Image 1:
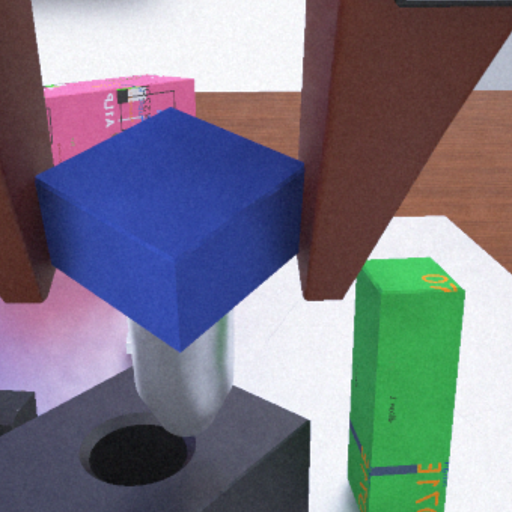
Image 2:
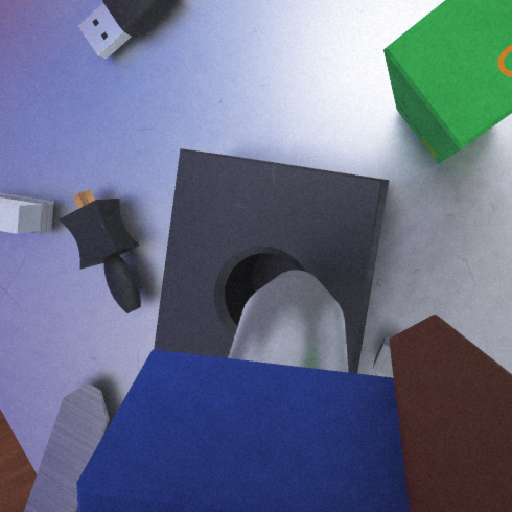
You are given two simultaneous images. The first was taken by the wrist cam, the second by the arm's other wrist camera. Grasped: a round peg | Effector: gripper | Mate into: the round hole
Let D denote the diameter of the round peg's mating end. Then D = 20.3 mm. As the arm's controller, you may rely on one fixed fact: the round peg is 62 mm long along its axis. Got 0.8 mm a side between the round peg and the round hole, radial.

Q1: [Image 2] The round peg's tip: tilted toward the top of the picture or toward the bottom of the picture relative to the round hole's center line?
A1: Up
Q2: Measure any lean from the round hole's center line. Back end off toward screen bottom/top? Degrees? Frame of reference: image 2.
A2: Toward screen bottom, 16°
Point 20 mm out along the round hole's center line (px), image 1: (133, 366)
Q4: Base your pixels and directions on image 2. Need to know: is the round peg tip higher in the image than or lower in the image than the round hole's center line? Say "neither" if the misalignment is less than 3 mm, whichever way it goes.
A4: Higher
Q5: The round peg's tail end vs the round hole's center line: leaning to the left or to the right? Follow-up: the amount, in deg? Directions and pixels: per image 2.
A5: Right, 10 degrees
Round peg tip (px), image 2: (296, 294)
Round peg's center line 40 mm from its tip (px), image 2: (279, 442)
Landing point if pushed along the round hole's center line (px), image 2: (306, 284)
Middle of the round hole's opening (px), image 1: (138, 446)
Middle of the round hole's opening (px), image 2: (263, 298)
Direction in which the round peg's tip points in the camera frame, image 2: [0.02, -0.31, 0.95]
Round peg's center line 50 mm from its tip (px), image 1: (175, 229)
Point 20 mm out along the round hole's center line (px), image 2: (232, 323)
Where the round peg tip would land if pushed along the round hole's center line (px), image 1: (188, 452)
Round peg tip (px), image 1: (186, 412)
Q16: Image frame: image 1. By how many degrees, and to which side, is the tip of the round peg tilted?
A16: 2° to the right
